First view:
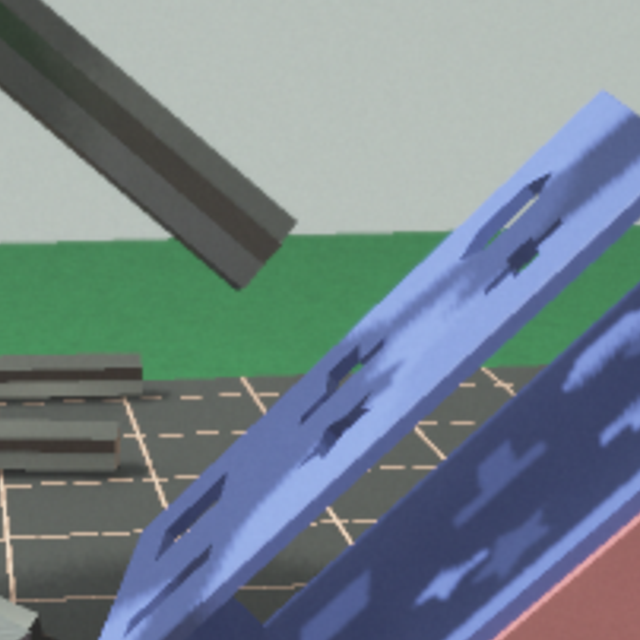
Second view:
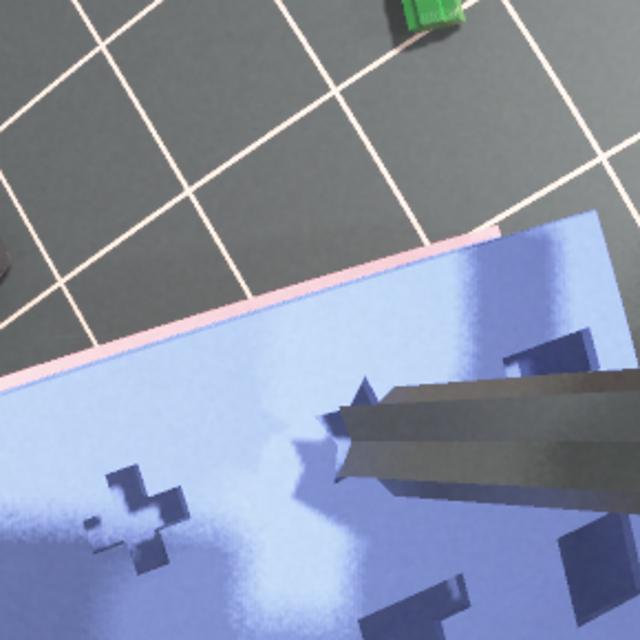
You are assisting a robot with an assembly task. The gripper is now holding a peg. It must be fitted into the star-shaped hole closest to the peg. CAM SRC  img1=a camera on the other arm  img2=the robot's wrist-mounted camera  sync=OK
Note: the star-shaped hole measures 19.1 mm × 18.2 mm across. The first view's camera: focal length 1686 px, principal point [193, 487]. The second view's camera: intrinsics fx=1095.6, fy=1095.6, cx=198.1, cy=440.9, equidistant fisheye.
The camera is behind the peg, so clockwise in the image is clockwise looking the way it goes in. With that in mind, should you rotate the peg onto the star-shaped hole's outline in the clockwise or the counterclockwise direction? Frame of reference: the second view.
Rotate it in the counterclockwise direction.
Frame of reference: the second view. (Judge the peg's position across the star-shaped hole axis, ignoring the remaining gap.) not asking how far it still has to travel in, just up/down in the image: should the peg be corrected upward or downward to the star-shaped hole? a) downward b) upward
b
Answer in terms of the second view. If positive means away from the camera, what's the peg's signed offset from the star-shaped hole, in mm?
-13.2 mm
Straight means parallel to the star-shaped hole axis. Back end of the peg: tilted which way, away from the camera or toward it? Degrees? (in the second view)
Away from the camera, 4°
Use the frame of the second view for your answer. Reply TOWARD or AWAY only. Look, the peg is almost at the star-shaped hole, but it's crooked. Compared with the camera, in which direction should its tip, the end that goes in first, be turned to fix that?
AWAY
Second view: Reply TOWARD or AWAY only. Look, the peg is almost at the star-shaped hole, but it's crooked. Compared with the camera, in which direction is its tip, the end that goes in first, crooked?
TOWARD
